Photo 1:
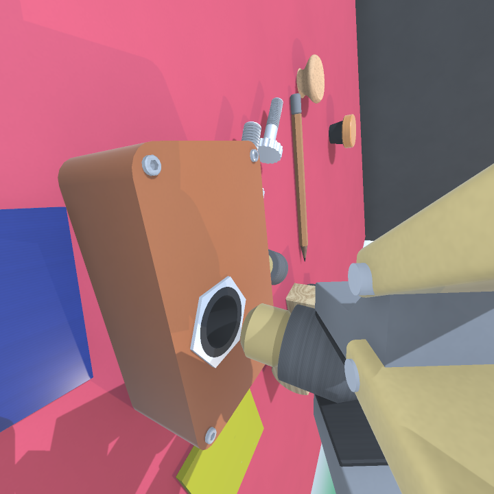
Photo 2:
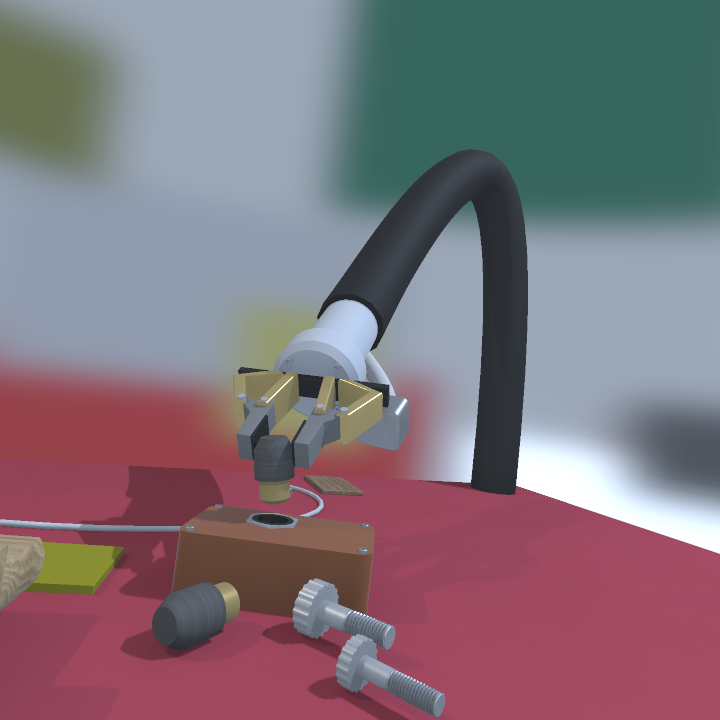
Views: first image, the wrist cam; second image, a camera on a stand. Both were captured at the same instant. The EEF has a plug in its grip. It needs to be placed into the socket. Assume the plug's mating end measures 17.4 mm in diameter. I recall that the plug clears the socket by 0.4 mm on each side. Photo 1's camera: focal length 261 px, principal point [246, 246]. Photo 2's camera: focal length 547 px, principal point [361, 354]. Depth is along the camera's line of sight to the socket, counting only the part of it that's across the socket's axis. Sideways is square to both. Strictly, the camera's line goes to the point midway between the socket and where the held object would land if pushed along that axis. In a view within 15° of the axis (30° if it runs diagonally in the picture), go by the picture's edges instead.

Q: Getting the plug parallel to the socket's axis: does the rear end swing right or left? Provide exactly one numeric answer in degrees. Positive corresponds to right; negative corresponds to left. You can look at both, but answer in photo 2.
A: 8.4
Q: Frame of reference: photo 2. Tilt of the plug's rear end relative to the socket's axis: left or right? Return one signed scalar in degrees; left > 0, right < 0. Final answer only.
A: 8.4
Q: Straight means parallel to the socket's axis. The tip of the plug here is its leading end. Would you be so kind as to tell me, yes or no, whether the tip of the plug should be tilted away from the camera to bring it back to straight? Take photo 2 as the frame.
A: No
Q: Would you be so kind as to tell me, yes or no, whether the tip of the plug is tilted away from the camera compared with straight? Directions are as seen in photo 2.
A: Yes
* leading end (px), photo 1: [248, 327]
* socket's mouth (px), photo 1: [223, 321]
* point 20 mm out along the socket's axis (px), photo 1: [276, 335]
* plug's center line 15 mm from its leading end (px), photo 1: [293, 342]
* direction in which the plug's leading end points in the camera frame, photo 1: [-0.90, -0.17, 0.40]
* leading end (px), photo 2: [275, 501]
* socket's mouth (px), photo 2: [273, 519]
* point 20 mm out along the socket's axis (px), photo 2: [277, 484]
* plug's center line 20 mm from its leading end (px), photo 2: [274, 466]
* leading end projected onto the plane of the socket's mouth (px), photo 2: [272, 519]
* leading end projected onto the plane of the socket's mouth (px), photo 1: [223, 320]
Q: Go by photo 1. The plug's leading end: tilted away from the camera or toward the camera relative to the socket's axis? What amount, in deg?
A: 8.4° toward
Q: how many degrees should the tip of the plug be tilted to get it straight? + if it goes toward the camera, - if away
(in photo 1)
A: -8.4°
